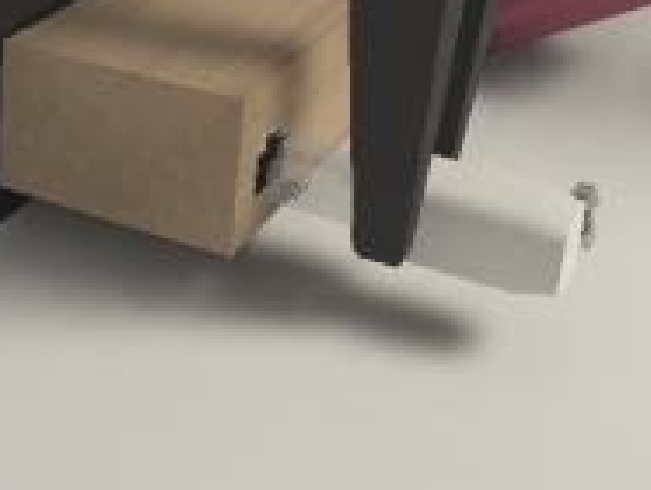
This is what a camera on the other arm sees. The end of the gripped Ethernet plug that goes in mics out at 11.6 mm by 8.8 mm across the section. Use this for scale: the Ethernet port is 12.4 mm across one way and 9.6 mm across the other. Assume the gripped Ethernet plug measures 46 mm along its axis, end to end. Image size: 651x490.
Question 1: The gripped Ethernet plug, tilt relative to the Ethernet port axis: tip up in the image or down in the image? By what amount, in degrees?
0°
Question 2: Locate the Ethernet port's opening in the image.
[269, 164]
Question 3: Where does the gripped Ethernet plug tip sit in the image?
[278, 169]
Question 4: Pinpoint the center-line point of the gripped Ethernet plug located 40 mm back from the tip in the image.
[531, 238]
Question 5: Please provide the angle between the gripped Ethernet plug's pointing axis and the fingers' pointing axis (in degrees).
90°
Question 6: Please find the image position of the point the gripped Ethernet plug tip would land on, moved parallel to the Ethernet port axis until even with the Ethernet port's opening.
[269, 166]
